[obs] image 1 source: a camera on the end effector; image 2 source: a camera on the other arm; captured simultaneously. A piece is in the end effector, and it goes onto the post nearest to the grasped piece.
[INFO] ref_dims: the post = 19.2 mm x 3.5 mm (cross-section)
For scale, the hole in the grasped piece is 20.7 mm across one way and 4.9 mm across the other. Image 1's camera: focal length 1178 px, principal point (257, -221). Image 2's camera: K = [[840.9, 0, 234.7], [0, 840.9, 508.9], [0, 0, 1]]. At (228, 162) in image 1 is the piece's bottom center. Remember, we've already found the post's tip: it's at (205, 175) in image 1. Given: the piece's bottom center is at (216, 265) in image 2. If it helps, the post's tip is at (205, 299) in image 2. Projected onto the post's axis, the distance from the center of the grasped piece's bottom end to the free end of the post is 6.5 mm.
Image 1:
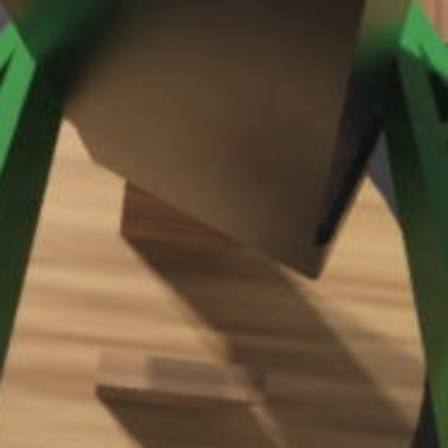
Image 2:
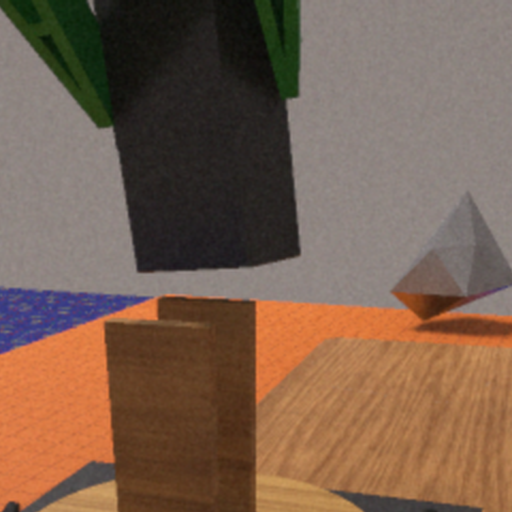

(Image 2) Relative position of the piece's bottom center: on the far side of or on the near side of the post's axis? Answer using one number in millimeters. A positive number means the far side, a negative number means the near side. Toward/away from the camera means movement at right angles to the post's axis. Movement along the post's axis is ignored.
-0.3
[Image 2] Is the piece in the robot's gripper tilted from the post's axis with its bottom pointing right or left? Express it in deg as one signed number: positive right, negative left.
+6
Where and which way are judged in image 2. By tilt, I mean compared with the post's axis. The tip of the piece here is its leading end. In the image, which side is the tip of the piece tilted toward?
Right
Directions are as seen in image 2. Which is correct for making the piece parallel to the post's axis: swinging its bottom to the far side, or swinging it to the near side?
Far side
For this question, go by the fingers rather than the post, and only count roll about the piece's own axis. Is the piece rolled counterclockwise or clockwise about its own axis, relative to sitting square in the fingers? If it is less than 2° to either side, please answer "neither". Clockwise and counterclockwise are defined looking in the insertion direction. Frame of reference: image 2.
Clockwise
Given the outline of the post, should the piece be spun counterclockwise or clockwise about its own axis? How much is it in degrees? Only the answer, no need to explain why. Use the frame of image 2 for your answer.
22° counterclockwise
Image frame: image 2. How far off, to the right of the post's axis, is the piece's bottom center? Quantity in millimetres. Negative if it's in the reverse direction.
+2.3
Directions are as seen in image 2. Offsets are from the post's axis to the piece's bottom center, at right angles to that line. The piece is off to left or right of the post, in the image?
Right
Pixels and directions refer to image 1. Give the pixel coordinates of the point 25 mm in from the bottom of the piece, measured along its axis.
(222, 104)
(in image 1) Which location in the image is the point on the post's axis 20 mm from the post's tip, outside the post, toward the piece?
(219, 140)
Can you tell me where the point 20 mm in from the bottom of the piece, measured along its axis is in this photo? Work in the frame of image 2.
(202, 151)
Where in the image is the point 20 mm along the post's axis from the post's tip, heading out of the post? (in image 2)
(202, 189)
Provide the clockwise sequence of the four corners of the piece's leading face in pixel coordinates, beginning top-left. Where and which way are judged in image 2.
(135, 273), (186, 262), (303, 255), (252, 267)
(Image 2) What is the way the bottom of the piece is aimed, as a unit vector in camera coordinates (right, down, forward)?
[0.12, 0.93, 0.35]
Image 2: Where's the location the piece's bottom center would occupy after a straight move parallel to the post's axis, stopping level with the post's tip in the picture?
(217, 299)
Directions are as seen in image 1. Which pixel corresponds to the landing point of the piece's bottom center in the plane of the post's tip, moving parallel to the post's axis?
(223, 173)
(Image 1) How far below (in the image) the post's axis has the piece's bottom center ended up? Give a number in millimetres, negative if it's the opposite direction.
-0.3
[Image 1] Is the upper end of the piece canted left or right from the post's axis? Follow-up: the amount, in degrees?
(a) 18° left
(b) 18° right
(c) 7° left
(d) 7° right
c
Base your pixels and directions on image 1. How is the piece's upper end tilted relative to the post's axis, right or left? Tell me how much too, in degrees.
7° left
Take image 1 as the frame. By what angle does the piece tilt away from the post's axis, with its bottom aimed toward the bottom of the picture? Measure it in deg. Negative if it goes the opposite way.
+2
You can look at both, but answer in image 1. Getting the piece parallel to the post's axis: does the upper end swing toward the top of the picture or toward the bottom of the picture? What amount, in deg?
2° down
